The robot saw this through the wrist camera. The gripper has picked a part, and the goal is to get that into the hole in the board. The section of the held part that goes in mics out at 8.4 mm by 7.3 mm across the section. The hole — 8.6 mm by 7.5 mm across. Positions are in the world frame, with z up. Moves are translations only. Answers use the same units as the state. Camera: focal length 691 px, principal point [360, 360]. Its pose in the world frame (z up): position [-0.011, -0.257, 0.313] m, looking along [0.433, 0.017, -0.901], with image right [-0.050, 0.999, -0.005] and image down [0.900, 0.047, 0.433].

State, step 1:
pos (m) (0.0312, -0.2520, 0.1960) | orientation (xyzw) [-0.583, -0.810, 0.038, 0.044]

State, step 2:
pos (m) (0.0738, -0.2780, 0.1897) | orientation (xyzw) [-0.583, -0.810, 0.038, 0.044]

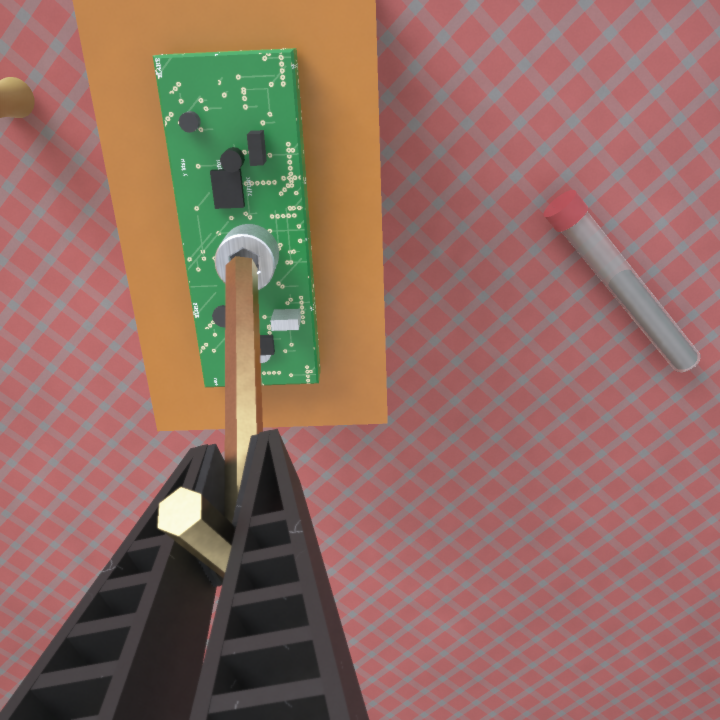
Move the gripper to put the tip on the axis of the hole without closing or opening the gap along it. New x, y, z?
(0.0747, -0.2779, 0.1897)
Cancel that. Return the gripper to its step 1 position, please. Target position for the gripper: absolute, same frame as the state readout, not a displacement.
(0.0312, -0.2520, 0.1960)
